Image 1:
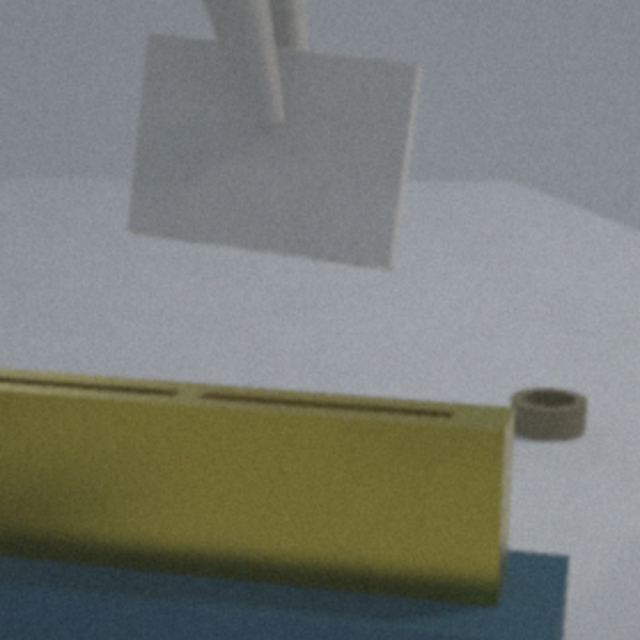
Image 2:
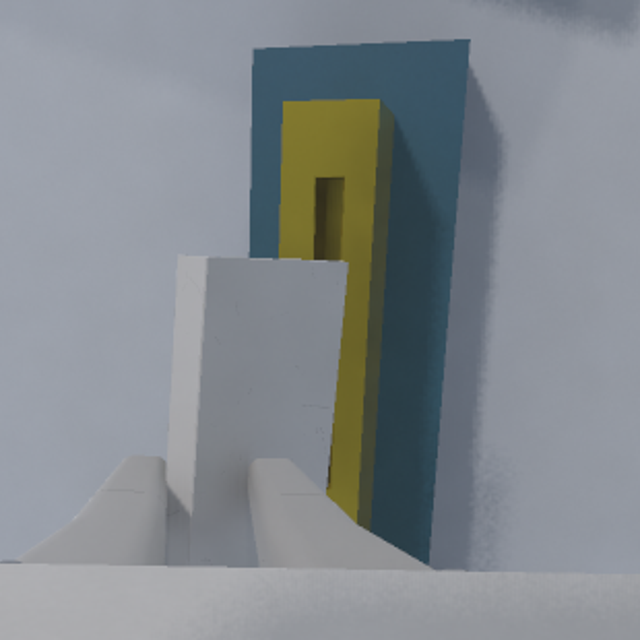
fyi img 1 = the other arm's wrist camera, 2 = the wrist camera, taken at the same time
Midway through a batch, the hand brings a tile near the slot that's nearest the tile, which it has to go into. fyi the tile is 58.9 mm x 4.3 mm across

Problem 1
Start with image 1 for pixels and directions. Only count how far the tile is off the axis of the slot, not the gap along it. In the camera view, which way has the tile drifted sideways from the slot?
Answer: To the left

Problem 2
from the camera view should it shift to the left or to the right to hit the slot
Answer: to the right

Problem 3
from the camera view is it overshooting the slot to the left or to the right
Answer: to the left

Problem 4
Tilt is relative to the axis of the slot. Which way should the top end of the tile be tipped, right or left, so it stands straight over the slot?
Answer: It should be tipped left.

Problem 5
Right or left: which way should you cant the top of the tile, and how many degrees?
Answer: Left, 10 degrees

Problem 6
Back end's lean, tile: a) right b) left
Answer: a

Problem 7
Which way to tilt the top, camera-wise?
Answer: Toward the camera.
